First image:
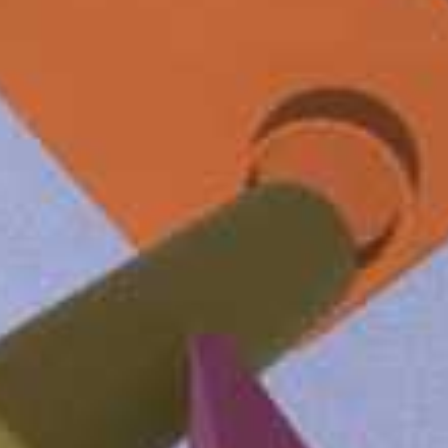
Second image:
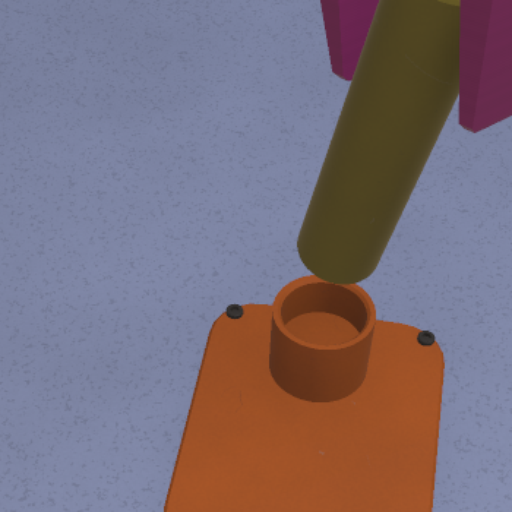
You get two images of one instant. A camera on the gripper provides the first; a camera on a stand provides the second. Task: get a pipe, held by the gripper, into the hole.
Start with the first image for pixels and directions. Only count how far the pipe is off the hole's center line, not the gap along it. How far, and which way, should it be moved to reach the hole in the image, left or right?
2.5 mm right

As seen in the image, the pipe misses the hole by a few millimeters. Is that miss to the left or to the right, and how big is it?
To the left, 2.5 mm

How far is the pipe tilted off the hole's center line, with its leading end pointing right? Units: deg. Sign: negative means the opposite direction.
+15

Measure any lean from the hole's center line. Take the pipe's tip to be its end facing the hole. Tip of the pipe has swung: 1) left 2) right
2

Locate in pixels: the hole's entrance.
[321, 207]

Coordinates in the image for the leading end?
[285, 254]

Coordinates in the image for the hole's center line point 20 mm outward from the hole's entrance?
[307, 251]

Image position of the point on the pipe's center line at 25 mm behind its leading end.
[206, 310]

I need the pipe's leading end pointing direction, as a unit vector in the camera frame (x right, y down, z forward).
[0.48, -0.23, 0.85]

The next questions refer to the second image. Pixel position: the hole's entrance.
[324, 311]

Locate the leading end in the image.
[338, 248]

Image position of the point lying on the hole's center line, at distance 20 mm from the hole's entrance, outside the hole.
[331, 249]

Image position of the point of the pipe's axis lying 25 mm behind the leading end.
[366, 179]

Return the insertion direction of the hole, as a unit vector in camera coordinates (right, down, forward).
[-0.01, 0.60, 0.80]

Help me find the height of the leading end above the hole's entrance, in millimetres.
22.5

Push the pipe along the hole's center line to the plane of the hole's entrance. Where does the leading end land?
[330, 317]

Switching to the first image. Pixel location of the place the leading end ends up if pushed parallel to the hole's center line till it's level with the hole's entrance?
[302, 203]

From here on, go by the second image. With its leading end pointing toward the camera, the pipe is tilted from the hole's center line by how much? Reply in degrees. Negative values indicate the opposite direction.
-12

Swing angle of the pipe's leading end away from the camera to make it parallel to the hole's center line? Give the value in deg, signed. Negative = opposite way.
-12
